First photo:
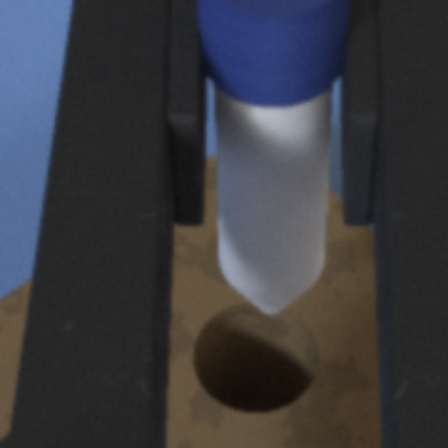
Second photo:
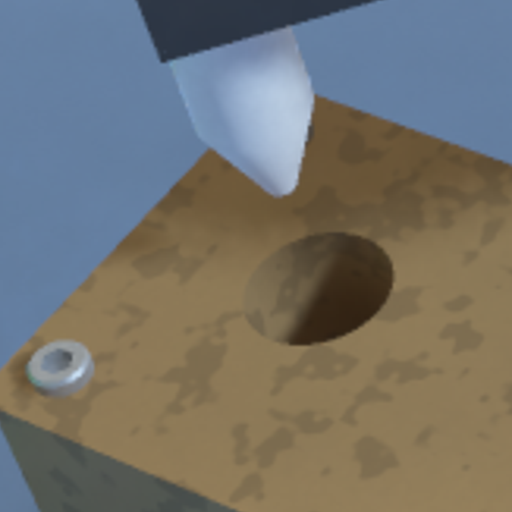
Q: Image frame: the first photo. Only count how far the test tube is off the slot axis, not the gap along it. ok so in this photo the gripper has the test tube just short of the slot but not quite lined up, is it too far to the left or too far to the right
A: too far to the right

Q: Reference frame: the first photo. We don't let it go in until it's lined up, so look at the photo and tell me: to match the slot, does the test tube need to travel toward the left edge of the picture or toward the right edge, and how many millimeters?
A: Toward the left edge, 1.5 mm
